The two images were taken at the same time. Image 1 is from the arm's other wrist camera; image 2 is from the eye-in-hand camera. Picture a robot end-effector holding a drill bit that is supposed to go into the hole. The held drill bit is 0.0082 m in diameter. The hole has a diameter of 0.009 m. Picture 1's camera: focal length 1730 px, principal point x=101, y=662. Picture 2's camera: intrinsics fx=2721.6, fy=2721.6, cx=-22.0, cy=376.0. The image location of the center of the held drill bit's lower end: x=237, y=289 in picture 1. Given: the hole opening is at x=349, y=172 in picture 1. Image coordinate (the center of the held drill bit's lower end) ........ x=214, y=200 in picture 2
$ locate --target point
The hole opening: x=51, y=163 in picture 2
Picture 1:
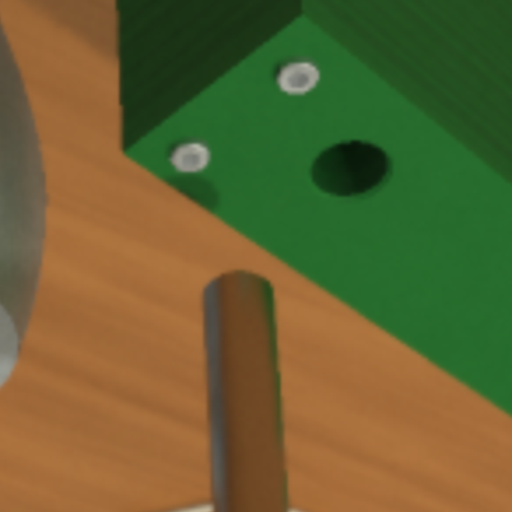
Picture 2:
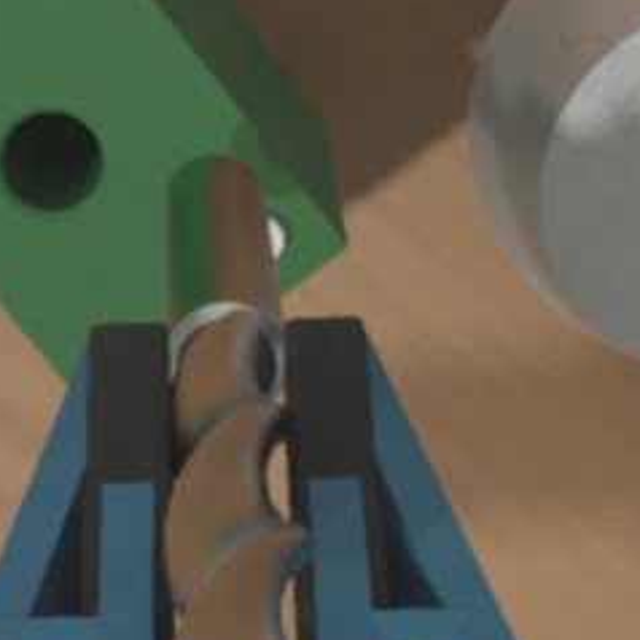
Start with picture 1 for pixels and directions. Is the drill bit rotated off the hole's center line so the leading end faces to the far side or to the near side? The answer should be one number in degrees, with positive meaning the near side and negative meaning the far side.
0
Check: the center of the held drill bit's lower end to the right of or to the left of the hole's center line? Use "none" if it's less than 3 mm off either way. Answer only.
Left
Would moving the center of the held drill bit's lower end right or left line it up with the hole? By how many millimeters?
Right, 14.0 mm
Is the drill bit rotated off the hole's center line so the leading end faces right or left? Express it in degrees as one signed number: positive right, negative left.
1
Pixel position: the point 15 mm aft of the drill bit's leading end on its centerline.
x=243, y=397
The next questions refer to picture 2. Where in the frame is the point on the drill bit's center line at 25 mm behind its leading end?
x=220, y=283
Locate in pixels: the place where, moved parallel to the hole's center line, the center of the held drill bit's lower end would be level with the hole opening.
x=213, y=158
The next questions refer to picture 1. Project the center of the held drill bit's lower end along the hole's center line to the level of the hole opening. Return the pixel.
x=230, y=189
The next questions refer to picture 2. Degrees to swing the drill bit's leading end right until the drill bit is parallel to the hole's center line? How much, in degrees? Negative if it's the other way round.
1
